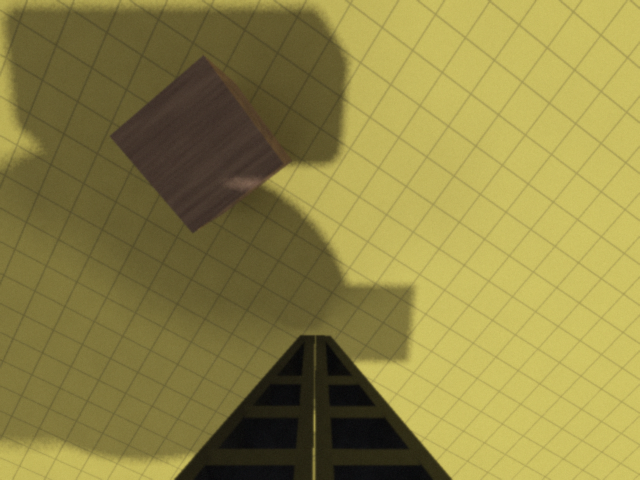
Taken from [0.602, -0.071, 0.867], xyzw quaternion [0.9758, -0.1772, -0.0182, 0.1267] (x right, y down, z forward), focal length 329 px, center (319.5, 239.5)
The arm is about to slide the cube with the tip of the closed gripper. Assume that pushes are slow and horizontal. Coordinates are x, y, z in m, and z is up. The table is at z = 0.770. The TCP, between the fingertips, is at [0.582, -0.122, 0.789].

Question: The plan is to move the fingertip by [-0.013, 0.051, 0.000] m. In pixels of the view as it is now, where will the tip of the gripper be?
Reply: [189, 204]

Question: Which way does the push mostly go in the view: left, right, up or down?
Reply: up

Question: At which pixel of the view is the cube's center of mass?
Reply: [215, 150]

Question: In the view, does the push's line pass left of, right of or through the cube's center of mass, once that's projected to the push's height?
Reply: Left of it

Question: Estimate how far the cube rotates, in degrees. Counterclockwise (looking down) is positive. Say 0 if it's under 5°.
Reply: -38
